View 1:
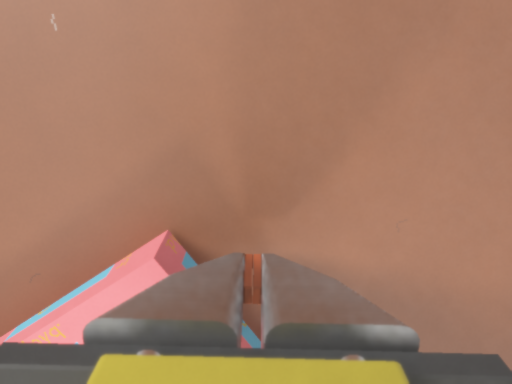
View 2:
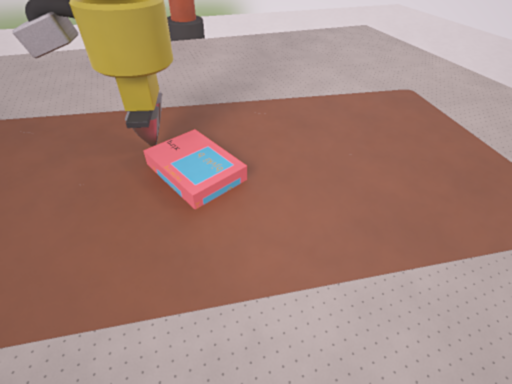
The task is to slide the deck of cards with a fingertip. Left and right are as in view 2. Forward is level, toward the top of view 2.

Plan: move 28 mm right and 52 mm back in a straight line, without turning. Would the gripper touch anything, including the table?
Yes
